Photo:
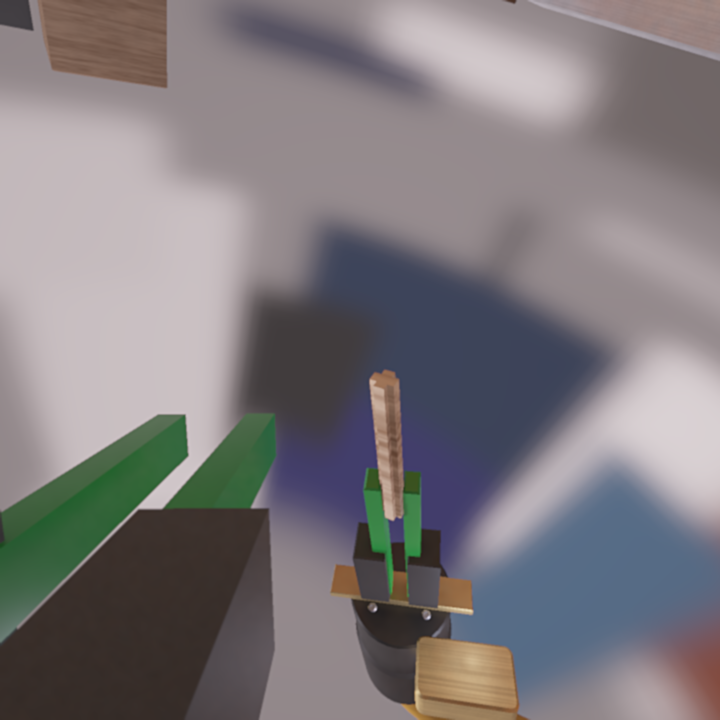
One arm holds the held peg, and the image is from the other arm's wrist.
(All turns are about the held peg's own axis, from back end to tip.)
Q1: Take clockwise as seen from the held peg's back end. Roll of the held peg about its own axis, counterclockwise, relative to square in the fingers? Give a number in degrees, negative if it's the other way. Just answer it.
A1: 19.8
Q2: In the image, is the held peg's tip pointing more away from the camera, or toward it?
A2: Toward
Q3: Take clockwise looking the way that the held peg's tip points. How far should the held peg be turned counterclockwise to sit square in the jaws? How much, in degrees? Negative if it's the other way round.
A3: -19.8
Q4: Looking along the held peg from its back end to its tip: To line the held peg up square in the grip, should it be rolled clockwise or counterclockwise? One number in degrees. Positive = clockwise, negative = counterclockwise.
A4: 19.8
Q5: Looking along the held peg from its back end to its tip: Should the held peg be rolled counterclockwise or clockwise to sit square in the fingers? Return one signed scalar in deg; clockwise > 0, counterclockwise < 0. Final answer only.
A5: 19.8
